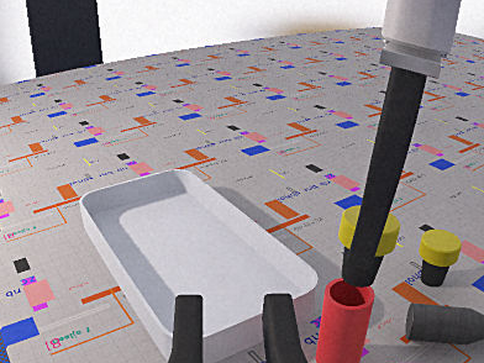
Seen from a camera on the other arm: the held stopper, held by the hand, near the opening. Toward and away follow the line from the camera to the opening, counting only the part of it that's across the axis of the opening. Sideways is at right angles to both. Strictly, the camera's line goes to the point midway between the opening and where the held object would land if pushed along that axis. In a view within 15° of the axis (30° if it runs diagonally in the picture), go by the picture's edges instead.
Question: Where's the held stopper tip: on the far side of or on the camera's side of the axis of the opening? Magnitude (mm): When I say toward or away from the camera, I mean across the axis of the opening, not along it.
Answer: far side, 5 mm
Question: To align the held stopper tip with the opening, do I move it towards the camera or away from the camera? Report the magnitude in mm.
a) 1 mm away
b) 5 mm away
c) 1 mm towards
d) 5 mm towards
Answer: d
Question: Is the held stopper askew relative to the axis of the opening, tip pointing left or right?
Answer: left
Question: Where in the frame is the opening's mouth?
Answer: (349, 292)
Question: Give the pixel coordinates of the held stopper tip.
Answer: (357, 277)
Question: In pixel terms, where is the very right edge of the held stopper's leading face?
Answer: (374, 280)
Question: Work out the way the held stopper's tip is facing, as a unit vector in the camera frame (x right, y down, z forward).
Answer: [-0.04, 0.89, 0.46]
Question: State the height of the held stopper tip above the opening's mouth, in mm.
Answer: 8 mm
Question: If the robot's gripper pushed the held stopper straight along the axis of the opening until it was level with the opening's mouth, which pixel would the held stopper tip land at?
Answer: (355, 288)
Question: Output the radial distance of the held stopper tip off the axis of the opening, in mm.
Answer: 6 mm
